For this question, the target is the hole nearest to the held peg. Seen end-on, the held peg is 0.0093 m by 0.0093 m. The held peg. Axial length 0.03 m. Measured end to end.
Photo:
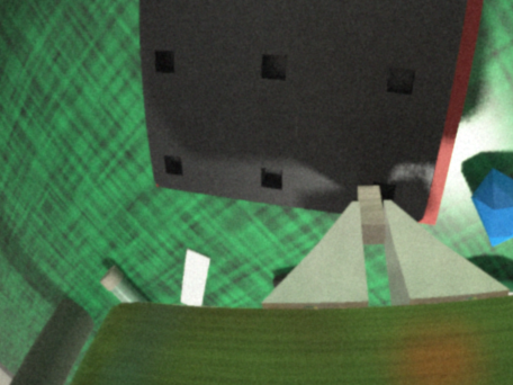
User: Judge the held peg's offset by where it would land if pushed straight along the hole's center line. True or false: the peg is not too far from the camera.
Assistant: False
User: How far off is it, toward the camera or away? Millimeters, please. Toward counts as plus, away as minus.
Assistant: -1.0 mm
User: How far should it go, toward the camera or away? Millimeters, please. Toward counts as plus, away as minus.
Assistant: +1.0 mm
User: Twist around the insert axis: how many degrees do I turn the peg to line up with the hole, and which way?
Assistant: 7°, clockwise
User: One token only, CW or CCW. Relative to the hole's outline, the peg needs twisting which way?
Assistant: CW
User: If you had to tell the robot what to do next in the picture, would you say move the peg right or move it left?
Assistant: I'd say move it right.
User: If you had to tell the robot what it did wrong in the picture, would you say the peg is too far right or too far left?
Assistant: I'd say it's too far left.
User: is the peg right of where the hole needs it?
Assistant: no
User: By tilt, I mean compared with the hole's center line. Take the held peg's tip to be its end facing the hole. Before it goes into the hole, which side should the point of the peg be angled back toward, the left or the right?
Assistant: It should be angled back toward the right.
